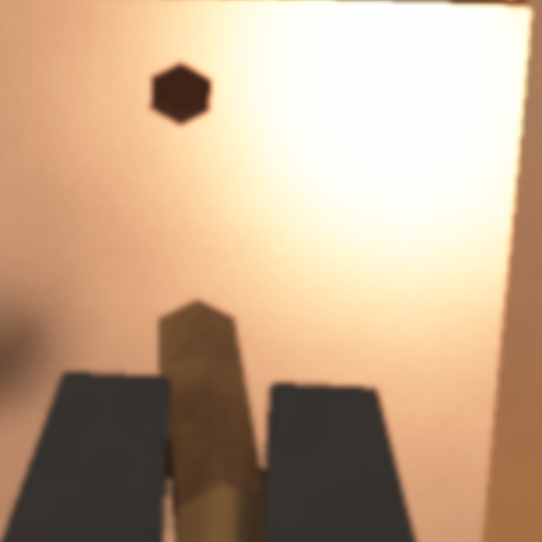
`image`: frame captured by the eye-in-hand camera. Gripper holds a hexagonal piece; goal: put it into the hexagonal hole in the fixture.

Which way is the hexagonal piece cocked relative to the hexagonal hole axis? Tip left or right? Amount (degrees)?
Left, 6 degrees

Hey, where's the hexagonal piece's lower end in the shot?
(196, 336)

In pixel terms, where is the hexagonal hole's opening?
(181, 94)

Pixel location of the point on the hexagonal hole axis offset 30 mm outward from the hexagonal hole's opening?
(168, 201)

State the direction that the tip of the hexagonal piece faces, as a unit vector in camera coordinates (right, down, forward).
[-0.10, -0.37, 0.92]

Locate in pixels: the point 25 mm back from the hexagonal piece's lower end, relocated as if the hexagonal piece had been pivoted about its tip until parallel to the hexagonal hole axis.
(184, 492)

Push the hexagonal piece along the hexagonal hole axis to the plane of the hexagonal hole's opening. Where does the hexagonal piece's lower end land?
(214, 90)
